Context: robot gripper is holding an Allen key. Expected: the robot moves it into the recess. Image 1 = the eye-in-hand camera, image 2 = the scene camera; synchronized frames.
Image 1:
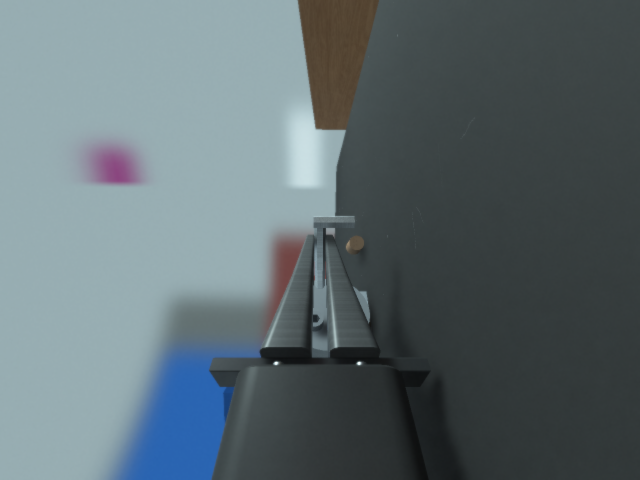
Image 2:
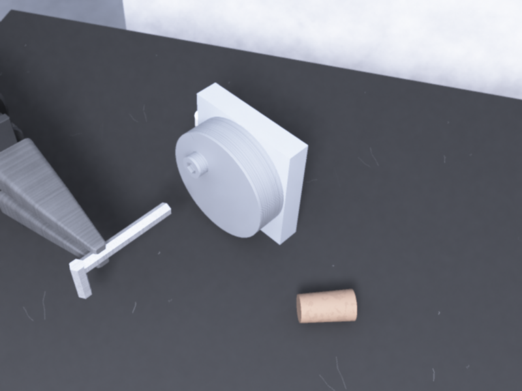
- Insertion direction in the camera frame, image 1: [0.00, 0.78, 0.63]
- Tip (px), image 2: [167, 207]
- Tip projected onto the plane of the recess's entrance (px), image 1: [320, 307]
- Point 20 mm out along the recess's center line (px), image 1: [314, 305]
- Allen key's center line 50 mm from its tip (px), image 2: [104, 251]
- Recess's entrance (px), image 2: [191, 168]
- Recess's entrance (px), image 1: [314, 318]
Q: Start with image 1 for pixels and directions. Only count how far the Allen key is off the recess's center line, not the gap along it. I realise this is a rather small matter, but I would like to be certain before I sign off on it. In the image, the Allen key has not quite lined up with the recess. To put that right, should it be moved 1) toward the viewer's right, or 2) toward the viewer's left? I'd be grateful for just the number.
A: 2
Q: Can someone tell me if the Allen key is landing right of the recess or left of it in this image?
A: It's landing right of it.
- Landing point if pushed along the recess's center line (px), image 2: [203, 182]
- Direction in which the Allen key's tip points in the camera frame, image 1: [0.00, 0.78, 0.63]
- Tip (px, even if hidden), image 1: [320, 285]
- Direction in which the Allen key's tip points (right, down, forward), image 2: [0.69, -0.52, 0.50]
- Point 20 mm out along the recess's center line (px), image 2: [168, 183]
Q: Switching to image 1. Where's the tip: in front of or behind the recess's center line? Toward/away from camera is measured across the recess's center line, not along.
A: Behind
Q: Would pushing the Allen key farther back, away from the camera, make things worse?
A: Yes
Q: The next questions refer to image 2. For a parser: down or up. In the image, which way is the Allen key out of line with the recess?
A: down
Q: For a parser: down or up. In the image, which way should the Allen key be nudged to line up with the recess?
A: up
